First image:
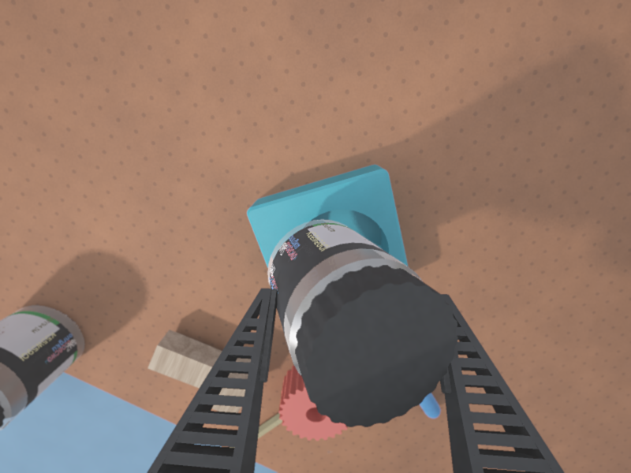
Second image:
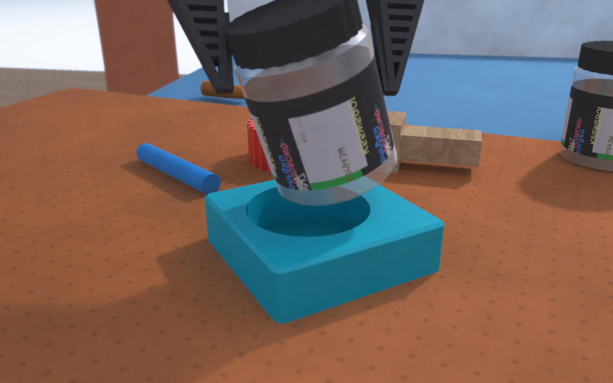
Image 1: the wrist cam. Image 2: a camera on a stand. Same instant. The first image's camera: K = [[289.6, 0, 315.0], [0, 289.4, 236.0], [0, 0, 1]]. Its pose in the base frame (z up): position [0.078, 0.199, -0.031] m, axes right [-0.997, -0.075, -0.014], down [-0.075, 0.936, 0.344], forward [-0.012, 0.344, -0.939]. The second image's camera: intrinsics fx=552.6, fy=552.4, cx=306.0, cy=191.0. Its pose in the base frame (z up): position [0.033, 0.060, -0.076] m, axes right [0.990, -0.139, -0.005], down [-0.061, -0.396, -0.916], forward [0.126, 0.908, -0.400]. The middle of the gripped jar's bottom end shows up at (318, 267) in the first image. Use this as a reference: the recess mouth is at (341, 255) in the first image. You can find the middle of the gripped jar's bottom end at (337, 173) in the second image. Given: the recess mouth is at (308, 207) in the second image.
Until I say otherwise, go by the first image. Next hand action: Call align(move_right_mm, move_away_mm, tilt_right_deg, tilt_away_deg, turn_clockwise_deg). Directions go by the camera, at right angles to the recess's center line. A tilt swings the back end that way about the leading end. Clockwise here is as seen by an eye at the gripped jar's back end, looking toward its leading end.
align(12.2, 0.4, -17, 2, 0)
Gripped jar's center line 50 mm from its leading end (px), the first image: (361, 325)
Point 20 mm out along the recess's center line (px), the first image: (344, 273)
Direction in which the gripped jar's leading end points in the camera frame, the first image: [-0.28, -0.28, 0.92]
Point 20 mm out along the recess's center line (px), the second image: (307, 160)
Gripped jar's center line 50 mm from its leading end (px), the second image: (302, 54)
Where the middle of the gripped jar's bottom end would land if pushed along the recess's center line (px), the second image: (336, 203)
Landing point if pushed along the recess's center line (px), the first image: (318, 256)
